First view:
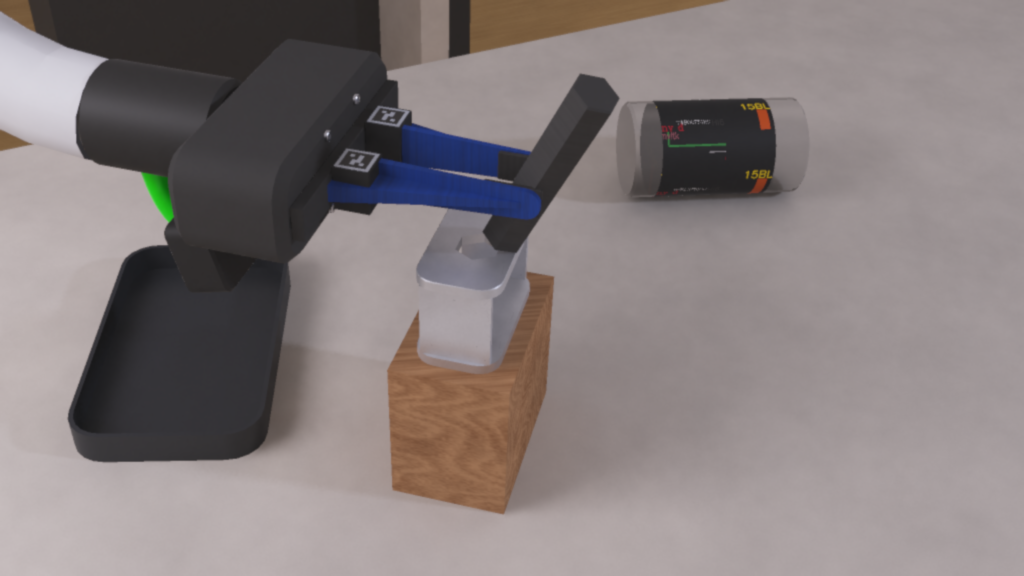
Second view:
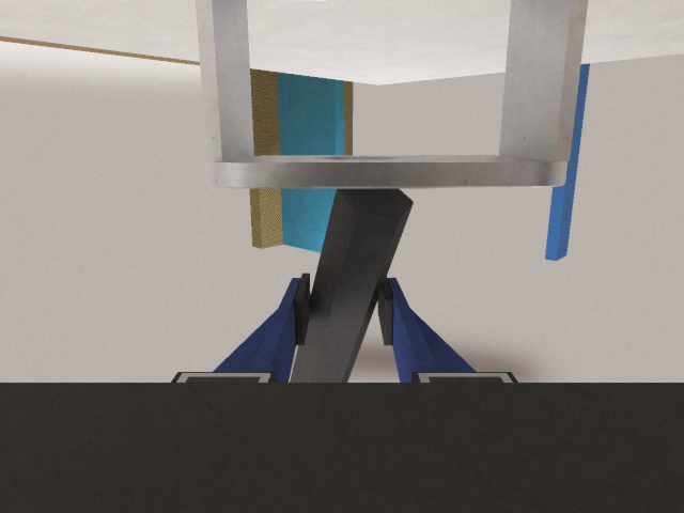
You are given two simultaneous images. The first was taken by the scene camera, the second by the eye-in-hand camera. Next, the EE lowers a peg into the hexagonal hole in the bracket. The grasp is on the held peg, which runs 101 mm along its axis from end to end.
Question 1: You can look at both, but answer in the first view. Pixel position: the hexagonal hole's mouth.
[478, 246]
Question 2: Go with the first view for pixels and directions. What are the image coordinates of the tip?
[503, 235]
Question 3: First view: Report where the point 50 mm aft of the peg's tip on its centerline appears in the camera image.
[545, 170]
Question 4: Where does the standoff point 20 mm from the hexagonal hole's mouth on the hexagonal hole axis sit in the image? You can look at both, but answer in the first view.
[479, 209]
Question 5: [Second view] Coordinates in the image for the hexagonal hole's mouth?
[357, 179]
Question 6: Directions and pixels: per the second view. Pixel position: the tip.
[376, 193]
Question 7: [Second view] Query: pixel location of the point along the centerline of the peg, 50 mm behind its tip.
[336, 322]
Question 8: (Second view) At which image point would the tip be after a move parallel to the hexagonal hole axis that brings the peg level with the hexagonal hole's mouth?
[376, 175]
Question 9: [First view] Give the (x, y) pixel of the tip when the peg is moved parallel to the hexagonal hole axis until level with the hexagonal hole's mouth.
[503, 243]
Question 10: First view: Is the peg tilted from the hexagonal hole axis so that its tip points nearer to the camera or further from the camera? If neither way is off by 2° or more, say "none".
further
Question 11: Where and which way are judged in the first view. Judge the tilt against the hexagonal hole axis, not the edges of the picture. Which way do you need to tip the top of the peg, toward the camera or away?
away
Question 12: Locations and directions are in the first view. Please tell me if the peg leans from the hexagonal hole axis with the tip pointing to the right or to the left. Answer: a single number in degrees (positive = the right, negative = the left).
-19
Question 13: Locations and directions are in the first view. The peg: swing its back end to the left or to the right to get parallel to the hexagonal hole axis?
left
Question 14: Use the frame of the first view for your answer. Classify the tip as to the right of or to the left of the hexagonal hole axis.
right
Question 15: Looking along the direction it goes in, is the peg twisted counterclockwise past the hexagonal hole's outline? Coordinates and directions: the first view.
No.
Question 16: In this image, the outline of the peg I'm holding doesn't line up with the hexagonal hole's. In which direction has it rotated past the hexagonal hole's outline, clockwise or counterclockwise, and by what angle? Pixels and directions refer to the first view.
Clockwise, 6°.
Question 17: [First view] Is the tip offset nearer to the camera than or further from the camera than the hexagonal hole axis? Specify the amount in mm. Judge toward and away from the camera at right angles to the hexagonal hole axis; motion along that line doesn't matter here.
further, 2.5 mm
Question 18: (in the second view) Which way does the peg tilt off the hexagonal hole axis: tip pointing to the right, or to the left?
right
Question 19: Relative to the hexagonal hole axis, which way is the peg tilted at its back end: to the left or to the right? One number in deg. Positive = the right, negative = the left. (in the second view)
-14
